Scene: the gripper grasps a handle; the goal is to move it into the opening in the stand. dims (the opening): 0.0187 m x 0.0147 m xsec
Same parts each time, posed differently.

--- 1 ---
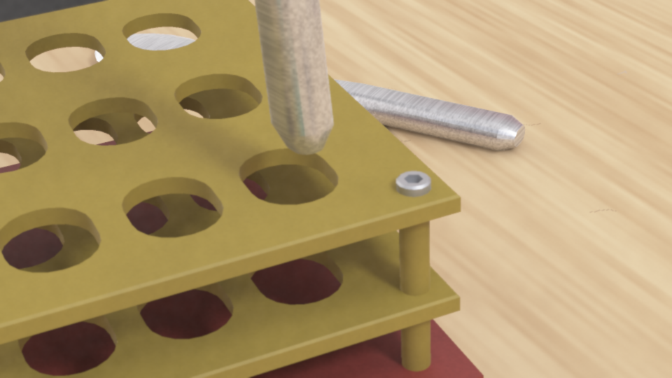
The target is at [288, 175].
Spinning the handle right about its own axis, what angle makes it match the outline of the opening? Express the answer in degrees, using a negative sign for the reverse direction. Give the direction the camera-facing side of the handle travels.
-6

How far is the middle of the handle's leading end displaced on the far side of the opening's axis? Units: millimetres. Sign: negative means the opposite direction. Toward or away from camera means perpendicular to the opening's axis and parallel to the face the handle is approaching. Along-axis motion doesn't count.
-5.6

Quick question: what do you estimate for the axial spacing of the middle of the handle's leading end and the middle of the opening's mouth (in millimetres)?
8.3 mm

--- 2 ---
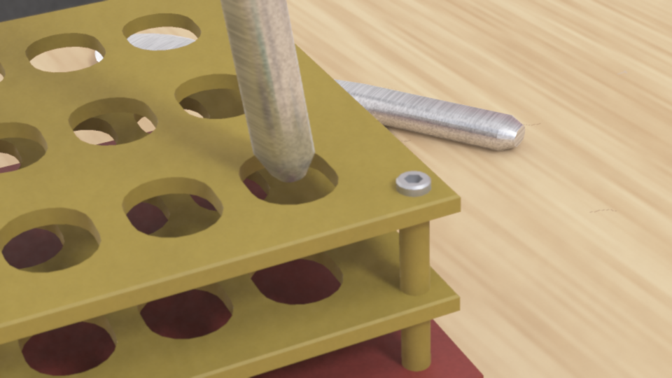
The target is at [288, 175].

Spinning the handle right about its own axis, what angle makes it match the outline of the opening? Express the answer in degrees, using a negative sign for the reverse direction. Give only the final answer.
-12

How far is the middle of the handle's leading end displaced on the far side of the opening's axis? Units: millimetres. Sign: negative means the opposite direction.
+0.4

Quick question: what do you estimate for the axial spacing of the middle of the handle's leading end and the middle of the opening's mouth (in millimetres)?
0.5 mm

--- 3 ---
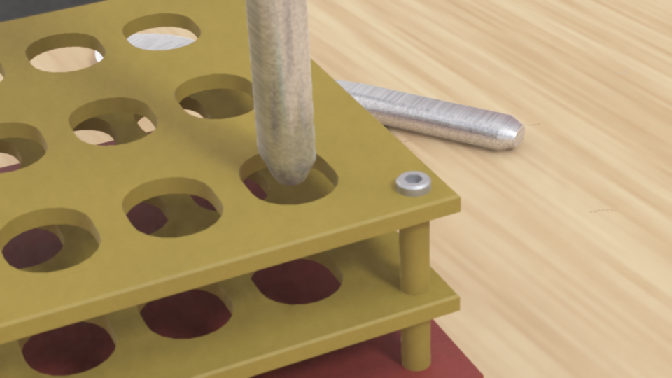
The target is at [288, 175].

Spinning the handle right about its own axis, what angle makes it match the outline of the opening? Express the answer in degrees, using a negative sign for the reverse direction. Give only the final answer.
0

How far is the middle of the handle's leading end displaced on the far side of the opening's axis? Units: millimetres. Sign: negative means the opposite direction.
0.0

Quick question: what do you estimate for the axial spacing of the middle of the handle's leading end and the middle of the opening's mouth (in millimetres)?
0.1 mm

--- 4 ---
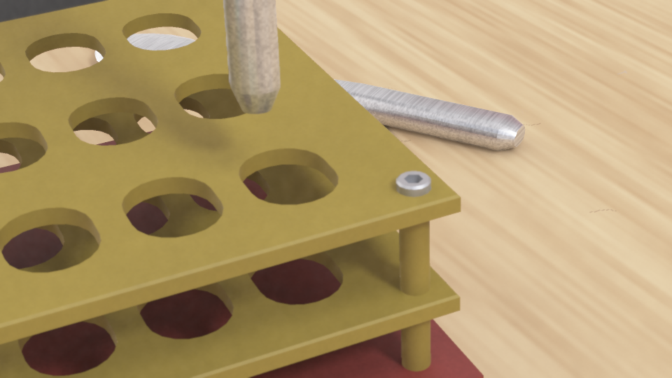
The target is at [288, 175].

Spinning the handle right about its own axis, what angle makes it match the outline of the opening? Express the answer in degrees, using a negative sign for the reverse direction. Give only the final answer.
+15

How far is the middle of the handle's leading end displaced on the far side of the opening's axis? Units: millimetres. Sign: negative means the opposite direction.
+3.7

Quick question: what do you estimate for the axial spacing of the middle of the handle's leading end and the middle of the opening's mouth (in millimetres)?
11.0 mm

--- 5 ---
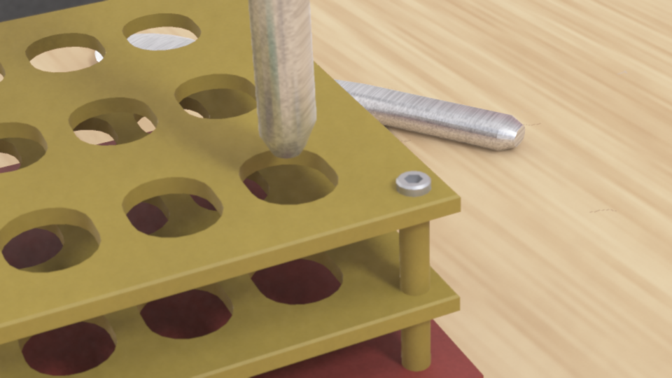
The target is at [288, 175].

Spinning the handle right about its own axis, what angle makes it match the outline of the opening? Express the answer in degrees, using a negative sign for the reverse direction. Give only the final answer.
+42

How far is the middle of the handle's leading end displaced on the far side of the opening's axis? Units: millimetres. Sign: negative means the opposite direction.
+0.1

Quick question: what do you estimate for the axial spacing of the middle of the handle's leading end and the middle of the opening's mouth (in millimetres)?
5.1 mm

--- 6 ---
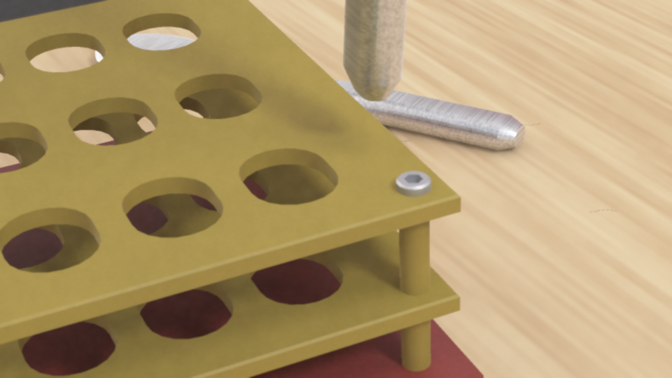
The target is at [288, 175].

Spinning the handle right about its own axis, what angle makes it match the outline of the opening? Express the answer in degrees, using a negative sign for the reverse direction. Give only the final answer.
-1

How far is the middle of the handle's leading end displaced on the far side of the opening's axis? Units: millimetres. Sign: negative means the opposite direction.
+8.3

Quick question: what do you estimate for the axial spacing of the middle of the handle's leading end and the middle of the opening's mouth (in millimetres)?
10.4 mm

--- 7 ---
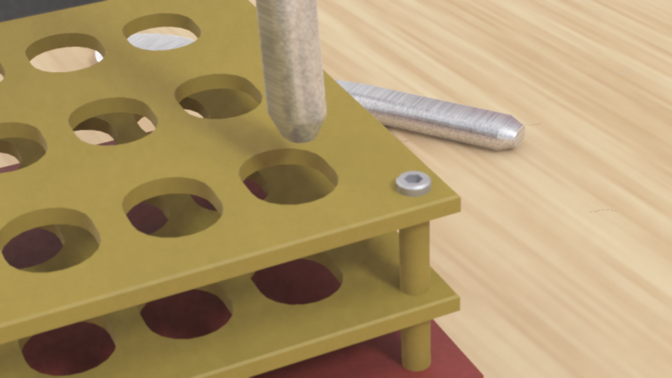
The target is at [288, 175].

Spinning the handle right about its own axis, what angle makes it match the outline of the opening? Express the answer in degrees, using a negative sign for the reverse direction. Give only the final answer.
-5

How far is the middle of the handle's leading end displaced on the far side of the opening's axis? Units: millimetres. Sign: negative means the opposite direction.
+3.4

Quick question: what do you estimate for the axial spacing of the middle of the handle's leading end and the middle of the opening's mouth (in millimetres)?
5.4 mm

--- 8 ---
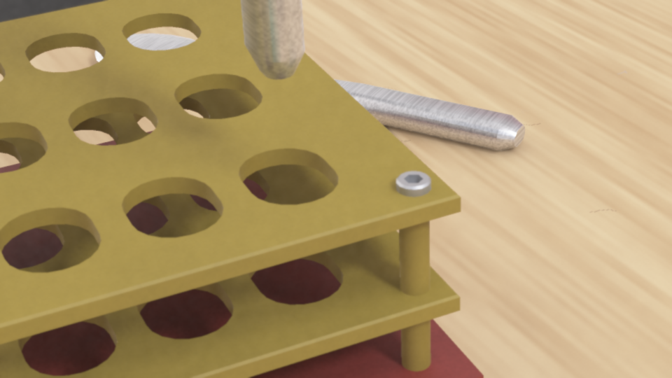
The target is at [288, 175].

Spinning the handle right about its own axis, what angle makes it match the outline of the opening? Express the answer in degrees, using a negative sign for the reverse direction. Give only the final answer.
0

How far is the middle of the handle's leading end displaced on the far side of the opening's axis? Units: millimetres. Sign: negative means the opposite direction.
+1.3

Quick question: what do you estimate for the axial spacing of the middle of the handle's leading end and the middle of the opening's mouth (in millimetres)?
18.4 mm
